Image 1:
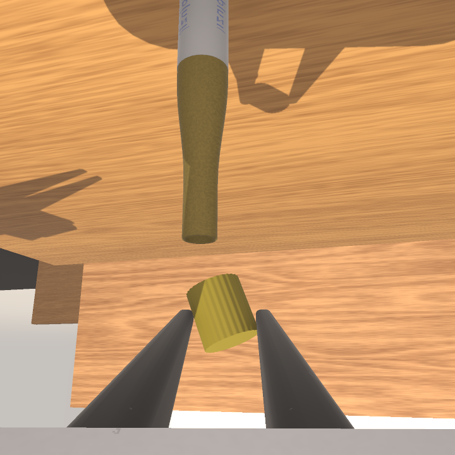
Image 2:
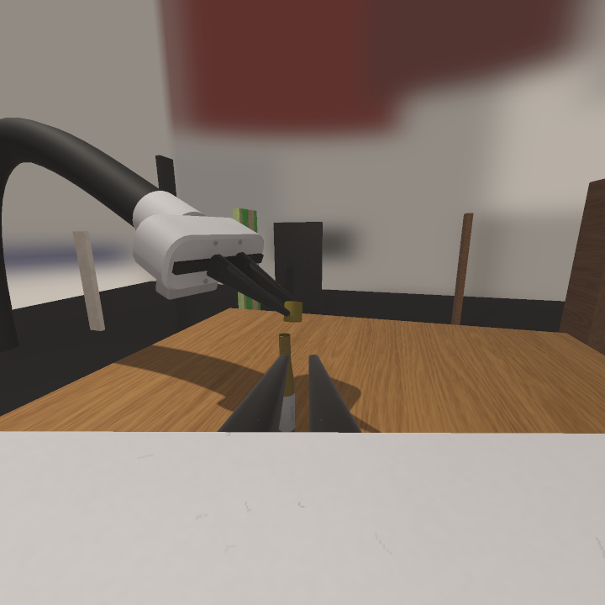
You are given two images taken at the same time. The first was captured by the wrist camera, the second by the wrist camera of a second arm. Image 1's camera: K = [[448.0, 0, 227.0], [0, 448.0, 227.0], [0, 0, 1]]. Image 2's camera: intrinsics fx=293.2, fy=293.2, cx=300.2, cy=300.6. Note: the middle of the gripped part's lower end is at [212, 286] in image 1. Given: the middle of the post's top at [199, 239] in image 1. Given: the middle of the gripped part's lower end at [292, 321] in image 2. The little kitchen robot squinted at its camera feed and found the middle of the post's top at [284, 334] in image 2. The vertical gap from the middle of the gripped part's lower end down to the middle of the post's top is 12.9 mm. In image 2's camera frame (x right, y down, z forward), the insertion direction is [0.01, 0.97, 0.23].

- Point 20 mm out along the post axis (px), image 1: [198, 307]
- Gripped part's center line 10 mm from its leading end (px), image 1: [223, 317]
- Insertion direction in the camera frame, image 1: [0.00, -0.96, 0.29]
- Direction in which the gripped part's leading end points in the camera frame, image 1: [-0.34, -0.85, 0.41]
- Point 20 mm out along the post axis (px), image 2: [284, 313]
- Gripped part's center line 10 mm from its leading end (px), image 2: [293, 310]
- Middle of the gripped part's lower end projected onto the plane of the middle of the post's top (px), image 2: [292, 334]
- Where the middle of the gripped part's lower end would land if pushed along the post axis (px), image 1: [212, 245]
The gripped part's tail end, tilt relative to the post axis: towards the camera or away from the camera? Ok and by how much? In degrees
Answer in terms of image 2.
21.3° away
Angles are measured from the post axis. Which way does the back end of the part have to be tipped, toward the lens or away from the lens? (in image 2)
Toward the lens
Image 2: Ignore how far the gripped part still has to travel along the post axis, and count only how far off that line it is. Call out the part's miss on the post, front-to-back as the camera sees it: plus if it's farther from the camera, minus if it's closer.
-0.8 mm
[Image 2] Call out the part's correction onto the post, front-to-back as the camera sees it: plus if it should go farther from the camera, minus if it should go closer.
+0.8 mm
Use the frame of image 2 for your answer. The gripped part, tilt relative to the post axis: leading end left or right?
Left
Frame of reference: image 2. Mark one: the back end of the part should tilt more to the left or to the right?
left
